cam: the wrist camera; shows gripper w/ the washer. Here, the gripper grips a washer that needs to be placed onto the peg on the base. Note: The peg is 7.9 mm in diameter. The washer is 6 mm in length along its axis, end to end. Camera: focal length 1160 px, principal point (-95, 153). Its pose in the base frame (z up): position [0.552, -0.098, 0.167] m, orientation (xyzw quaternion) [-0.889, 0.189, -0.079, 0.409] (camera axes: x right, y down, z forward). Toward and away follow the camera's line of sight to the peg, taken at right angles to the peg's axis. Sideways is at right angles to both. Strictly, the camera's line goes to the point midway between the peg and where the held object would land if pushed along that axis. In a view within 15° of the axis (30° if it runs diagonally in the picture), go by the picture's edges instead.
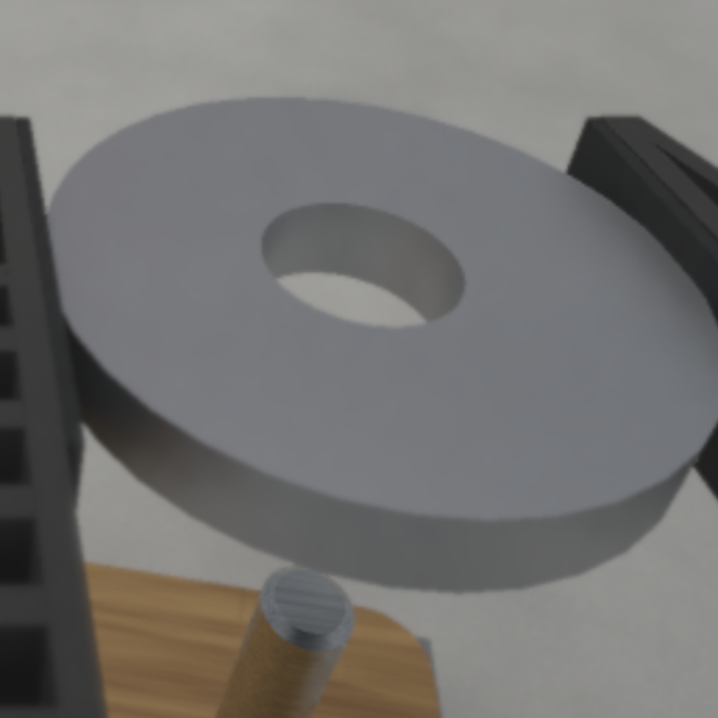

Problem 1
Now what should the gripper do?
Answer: Tilt the washer's back end 3° to the right and 6° nearer to the camera, pivoting on its lower end. Move the washer 5 mm to the right and 3 mm further from the camera. Then slide it straight on.

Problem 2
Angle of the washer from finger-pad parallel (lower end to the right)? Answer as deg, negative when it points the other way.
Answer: 0

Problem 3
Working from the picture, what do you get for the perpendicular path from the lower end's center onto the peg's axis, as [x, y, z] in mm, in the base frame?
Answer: [5.2, -2.1, 0.0]

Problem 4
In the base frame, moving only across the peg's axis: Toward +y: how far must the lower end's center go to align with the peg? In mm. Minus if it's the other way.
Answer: -2

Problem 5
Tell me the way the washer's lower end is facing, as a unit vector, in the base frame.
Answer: [-0.06, -0.11, -0.99]
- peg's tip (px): (309, 601)
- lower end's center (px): (340, 332)
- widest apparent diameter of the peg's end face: 75 px
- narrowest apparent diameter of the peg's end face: 57 px
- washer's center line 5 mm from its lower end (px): (357, 273)
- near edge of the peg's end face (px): (299, 629)
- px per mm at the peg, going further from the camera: 10.0
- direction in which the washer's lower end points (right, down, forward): [0.00, 0.83, 0.56]
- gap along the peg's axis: 36 mm
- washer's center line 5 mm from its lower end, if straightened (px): (359, 280)
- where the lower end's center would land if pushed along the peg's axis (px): (245, 604)
